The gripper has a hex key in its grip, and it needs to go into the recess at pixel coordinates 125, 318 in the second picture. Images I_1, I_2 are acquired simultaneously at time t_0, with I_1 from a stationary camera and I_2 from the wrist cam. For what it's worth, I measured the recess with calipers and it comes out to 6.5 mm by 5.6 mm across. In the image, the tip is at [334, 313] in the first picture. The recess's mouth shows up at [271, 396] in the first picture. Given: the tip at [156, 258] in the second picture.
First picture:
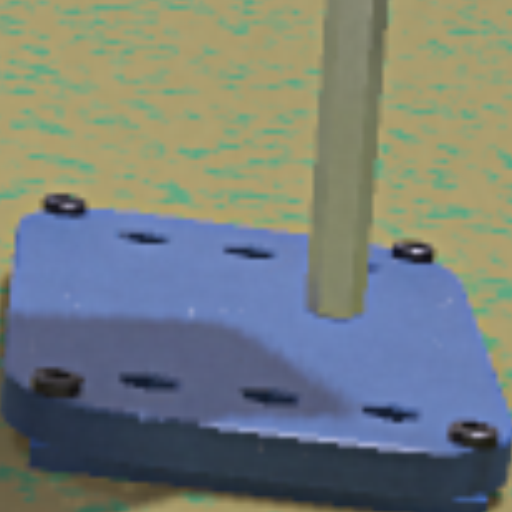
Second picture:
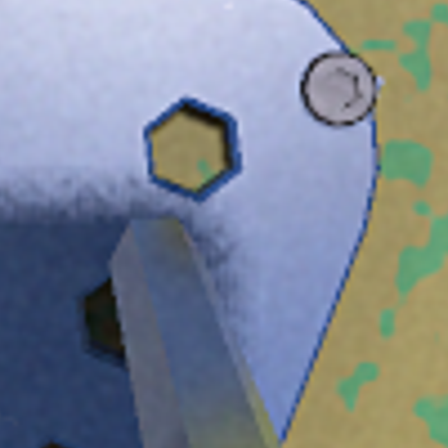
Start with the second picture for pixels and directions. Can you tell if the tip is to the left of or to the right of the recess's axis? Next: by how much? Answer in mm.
Right, 2 mm

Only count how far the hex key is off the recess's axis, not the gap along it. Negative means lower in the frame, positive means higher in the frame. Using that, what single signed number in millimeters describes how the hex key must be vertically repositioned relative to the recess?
-5 mm

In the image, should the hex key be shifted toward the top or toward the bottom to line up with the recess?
Toward the bottom
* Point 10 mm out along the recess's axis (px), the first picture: [284, 301]
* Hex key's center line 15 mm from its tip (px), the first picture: [345, 168]
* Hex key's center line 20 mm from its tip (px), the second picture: [175, 324]
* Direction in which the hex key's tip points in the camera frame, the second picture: [0.01, 0.05, 1.00]
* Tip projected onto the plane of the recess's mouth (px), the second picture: [150, 244]
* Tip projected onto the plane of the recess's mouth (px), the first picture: [322, 402]

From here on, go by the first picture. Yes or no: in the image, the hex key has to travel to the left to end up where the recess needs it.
Yes

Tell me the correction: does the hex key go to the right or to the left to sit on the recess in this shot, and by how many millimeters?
To the left, 5 millimeters
